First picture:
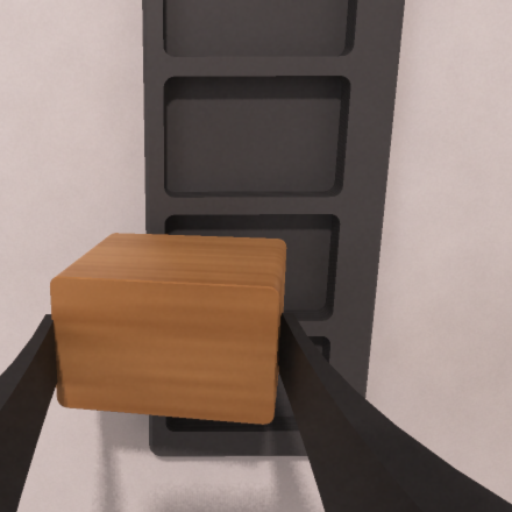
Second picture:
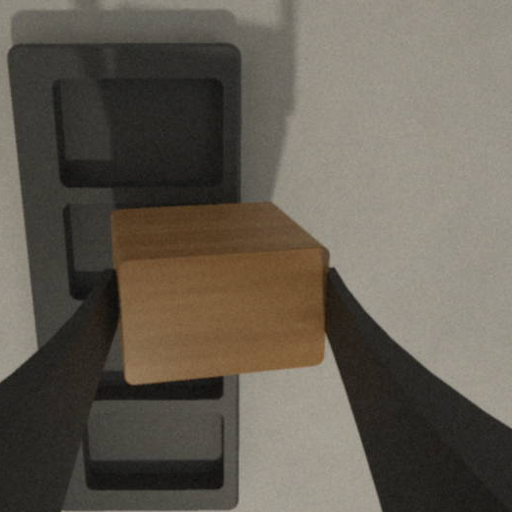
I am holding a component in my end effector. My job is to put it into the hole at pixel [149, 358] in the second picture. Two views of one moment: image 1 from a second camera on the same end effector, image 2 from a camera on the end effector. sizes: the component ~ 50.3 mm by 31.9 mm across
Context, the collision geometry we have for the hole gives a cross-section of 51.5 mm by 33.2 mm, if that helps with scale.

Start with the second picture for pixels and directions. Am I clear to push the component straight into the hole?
Not yet. Swing the component's rear end 11.0 degrees to the left, pivoting on its leading end. Shift the component 8.9 mm to the left and 43.6 mm further from the camera. Then guide it straight in.
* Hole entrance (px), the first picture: (255, 138)
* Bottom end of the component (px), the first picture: (194, 290)
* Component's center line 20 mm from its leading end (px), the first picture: (182, 312)
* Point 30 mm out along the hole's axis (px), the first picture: (270, 149)
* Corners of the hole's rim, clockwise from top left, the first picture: (163, 76), (351, 75), (342, 196), (164, 197)
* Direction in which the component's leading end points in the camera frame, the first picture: [0.19, -0.31, 0.93]
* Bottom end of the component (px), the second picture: (196, 255)
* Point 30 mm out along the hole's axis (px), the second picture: (139, 403)
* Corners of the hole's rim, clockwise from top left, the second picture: (71, 314), (223, 313), (223, 400), (78, 400)
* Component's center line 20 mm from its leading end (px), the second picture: (207, 278)
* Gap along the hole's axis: 12.3 mm
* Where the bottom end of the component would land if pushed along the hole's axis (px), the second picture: (197, 244)
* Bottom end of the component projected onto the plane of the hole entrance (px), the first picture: (193, 278)
